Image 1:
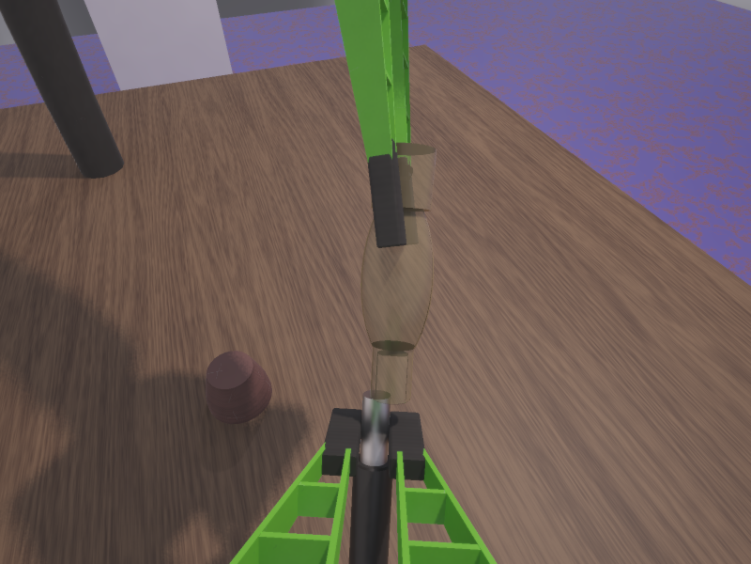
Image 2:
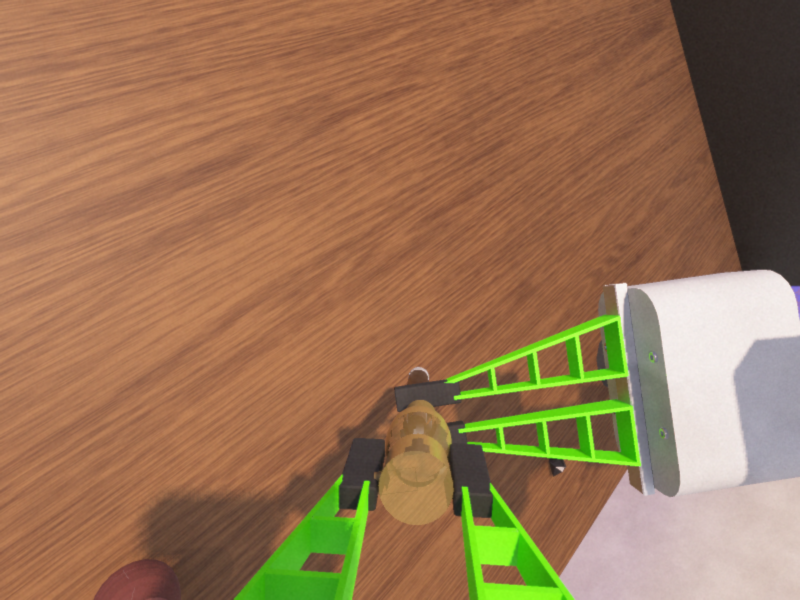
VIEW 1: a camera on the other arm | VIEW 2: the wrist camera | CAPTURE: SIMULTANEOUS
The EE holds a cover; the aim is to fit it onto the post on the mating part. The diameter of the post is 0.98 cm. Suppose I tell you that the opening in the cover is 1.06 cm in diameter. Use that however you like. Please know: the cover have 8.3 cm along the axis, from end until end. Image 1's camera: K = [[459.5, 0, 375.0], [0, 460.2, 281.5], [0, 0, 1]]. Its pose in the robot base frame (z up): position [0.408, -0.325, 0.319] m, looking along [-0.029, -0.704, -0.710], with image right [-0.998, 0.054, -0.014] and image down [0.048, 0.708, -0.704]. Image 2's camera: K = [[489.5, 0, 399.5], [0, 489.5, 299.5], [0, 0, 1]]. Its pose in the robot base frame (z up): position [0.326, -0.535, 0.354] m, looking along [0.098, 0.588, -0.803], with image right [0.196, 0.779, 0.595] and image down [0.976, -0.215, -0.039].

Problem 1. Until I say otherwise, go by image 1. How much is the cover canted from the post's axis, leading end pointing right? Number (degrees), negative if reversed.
0
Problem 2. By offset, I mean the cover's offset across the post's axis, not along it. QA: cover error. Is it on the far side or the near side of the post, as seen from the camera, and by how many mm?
Near side, 2.7 mm
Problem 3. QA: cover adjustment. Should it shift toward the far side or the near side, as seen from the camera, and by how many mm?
Far side, 2.7 mm
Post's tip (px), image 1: [376, 394]
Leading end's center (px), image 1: [390, 397]
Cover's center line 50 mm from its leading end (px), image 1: [398, 251]
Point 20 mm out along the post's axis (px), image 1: [379, 338]
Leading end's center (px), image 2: [420, 415]
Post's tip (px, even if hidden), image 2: [415, 425]
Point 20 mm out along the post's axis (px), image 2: [414, 439]
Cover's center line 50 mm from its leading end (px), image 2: [418, 450]
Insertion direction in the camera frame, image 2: [0.05, -0.01, 1.00]
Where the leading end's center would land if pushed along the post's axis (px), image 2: [420, 414]
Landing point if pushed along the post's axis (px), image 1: [390, 398]
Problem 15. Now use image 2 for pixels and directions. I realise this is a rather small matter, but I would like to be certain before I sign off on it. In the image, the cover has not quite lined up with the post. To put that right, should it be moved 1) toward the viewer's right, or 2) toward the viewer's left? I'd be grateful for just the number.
2
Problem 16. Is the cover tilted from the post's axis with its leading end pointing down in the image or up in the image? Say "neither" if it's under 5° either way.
neither
